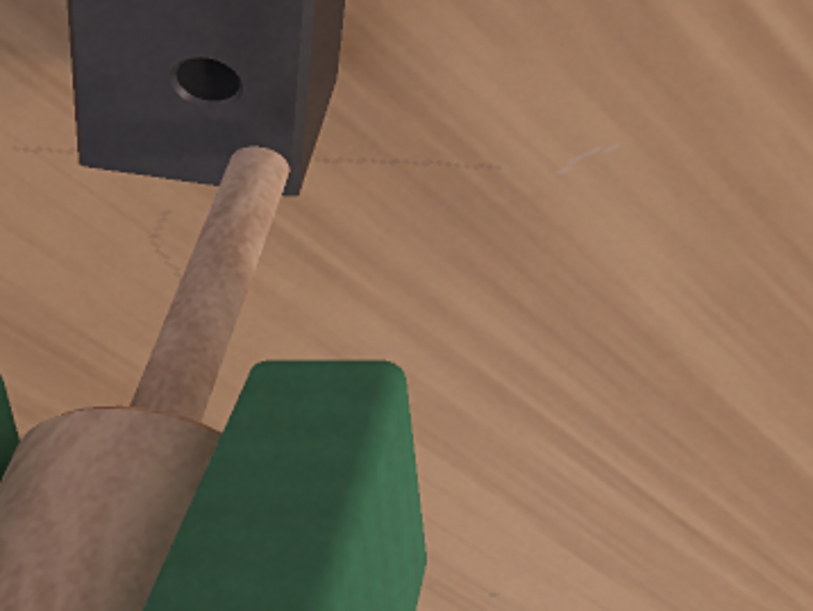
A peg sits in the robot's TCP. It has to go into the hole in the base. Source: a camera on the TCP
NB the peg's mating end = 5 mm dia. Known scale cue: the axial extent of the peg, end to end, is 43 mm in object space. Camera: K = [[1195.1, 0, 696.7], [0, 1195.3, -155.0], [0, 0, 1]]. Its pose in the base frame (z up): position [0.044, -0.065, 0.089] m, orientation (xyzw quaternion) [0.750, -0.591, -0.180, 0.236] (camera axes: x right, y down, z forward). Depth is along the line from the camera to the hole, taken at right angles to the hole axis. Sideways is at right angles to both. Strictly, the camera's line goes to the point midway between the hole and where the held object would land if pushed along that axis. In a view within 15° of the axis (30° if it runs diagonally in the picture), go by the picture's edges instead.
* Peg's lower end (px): (259,166)
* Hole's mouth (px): (206,82)
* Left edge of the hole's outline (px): (175,73)
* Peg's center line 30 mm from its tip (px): (122,528)
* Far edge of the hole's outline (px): (199,102)
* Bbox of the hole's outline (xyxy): [175, 60, 237, 104]
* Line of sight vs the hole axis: 49.4°
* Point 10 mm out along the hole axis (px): (164,176)
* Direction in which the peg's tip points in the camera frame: [0.00, -0.57, 0.82]
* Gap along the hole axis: 3.4 mm
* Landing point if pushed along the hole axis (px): (270,136)
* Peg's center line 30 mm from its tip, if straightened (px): (126,527)
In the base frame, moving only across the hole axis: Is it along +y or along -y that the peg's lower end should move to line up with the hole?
+y
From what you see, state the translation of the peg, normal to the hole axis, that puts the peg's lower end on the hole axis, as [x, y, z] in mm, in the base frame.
[5.5, 5.6, 0.0]
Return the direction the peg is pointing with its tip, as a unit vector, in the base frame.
[0.01, -0.01, -1.00]
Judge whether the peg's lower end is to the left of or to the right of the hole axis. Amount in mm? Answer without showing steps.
Right, 6.7 mm
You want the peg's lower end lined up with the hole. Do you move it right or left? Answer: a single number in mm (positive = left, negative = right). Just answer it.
6.7
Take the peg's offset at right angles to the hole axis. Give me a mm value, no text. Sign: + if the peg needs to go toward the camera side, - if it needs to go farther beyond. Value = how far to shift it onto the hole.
4.1
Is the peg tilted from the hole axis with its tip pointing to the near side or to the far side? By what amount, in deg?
Near side, 0.5°
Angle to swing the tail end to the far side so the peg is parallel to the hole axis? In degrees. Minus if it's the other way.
-0.5
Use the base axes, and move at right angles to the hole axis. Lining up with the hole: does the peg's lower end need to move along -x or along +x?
+x
